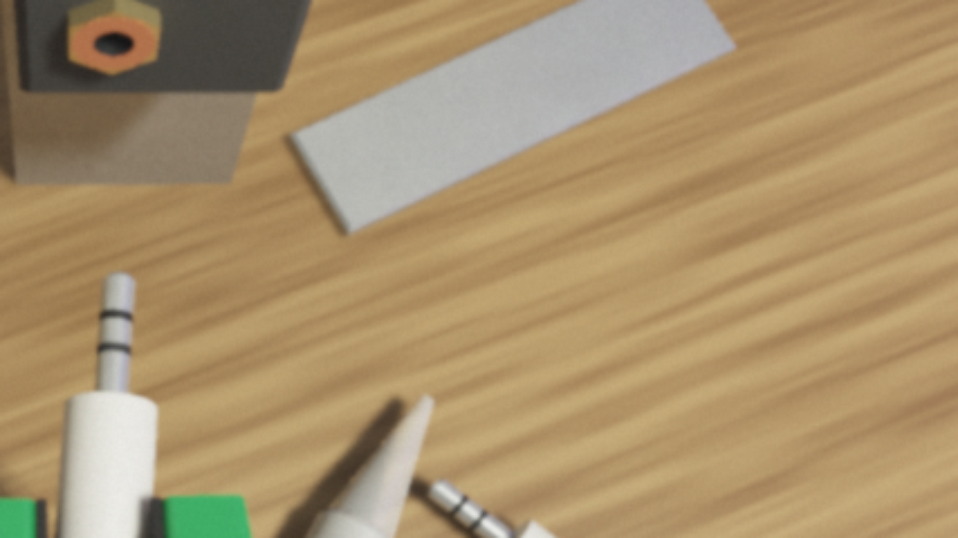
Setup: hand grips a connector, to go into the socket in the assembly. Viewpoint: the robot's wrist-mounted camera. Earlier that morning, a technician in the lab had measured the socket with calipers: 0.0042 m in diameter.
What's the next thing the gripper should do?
Swing the connector's rear end 5 deg right, pivoting on its tip. Move the connector 7.2 mm closer to the camera. Then push it straight in.
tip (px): (118, 277)
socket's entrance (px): (113, 44)
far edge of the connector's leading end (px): (118, 281)
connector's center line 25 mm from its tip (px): (103, 513)
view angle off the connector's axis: 66 deg
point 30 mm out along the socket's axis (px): (123, 326)
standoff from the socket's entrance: 21.9 mm
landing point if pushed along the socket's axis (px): (112, 85)
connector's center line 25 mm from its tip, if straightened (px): (126, 514)
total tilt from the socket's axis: 5 deg
